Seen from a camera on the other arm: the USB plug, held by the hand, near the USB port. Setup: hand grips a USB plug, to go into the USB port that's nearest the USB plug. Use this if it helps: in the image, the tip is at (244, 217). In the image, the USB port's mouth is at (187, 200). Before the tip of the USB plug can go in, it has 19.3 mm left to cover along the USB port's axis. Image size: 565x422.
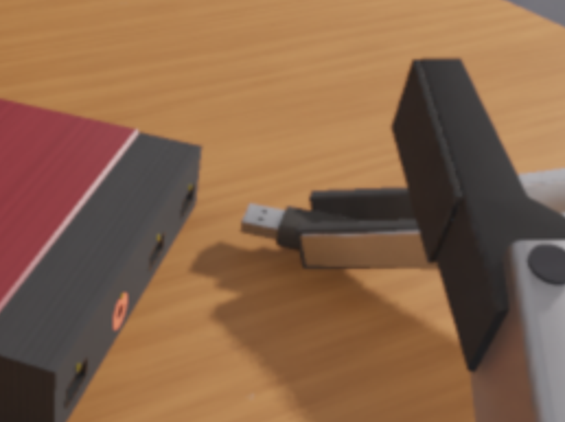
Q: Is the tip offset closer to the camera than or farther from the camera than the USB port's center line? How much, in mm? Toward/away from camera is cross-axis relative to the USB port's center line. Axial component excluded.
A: Unclear from this view: probably between 11 mm closer and 4 mm farther. A closer look or another angle would help.
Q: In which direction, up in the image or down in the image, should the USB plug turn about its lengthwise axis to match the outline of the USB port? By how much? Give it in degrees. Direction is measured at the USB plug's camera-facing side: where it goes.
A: Hard to tell from this view: probably between 20.0° up and 8.0° down. A closer look or another angle would help.
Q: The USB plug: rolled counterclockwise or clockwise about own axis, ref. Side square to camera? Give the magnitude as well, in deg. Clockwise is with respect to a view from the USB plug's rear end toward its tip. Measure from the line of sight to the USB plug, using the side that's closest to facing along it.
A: Hard to tell from this view: probably between 18.0° counterclockwise and 46.0° counterclockwise. A closer look or another angle would help.
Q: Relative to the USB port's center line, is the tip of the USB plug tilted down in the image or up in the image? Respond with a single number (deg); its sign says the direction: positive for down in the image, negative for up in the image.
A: 2.1
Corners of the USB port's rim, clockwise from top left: (193, 185), (192, 198), (181, 216), (182, 203)
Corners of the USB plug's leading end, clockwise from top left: (249, 203), (248, 214), (239, 232), (240, 220)
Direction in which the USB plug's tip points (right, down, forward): [-0.93, -0.17, 0.32]
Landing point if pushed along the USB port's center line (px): (187, 203)
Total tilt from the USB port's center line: 2.1°
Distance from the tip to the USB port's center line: 2 mm
